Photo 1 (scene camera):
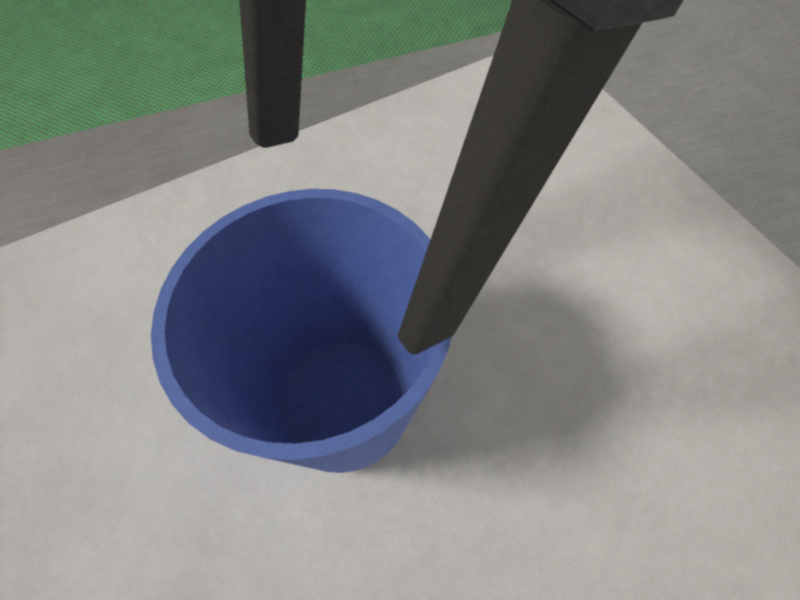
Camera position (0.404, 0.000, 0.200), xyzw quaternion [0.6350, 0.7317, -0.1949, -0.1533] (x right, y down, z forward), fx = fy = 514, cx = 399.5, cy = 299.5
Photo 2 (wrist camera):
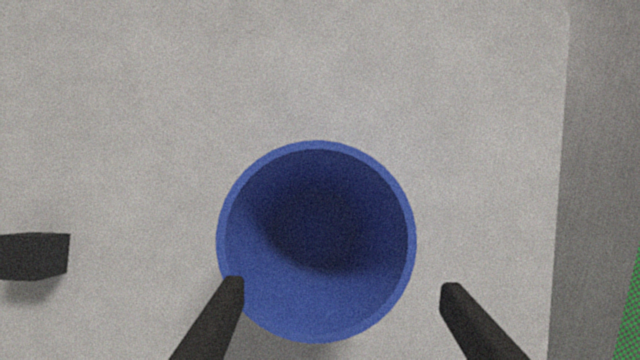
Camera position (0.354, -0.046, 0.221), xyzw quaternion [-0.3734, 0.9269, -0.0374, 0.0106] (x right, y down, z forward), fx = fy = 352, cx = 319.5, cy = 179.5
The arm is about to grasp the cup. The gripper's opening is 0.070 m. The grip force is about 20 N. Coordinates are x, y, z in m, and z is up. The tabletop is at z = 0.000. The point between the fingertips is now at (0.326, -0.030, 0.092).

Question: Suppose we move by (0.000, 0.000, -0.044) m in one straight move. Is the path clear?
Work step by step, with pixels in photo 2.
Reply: Path of the gripper's tip: (342, 294) to (335, 272)
Height above the table: 0.092 m to 0.048 m
After 0.009 m, a finger hits the cup at (245, 299).
Answer: No

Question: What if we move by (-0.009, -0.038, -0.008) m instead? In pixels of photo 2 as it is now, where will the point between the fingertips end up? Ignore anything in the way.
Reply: (425, 234)

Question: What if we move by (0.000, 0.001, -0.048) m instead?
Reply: (334, 272)
